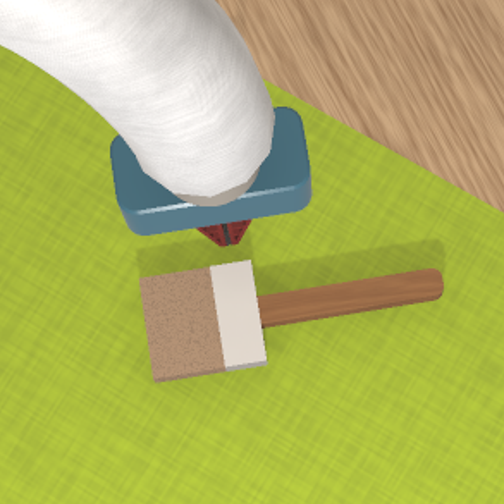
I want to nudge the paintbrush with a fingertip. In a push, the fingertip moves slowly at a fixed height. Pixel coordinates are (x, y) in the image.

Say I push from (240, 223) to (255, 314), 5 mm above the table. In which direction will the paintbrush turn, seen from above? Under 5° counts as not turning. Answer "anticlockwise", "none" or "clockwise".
none
